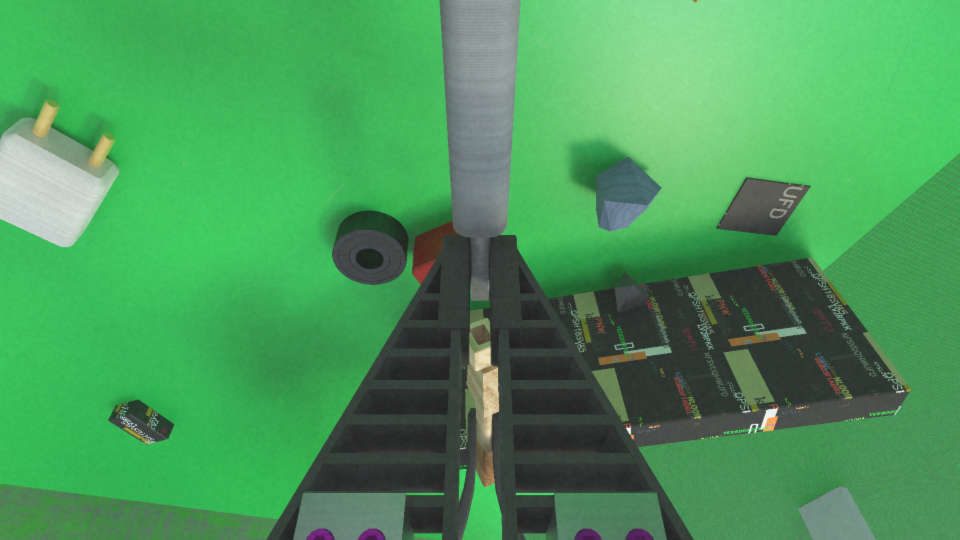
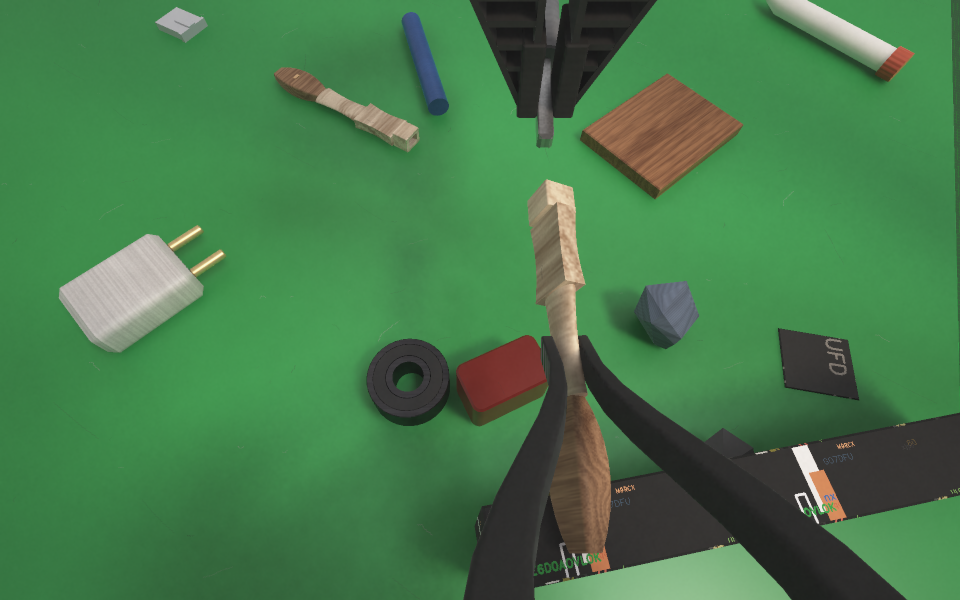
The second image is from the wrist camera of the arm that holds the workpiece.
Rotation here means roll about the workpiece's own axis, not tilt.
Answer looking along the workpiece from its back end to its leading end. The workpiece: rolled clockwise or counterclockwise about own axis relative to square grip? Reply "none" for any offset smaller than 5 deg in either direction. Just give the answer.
Clockwise
